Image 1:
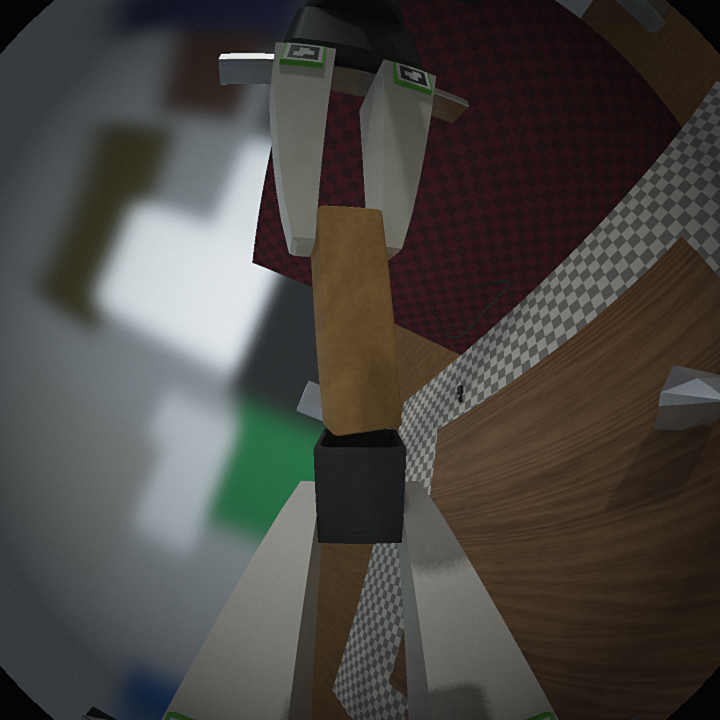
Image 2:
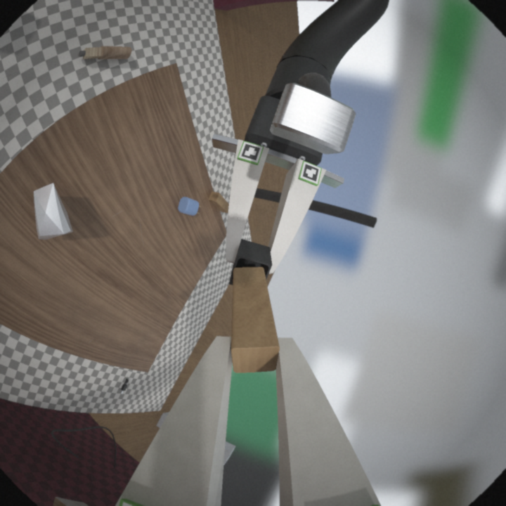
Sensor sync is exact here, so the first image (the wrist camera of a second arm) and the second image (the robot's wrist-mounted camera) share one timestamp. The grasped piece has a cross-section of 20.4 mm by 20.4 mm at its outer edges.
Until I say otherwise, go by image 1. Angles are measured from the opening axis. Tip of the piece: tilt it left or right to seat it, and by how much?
Left by 4.7°
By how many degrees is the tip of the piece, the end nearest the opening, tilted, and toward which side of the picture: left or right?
4.7° to the right
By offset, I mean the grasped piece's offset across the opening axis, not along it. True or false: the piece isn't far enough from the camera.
False
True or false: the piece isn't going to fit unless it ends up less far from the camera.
True
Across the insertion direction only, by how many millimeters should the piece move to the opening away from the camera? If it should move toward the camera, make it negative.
-1.9 mm
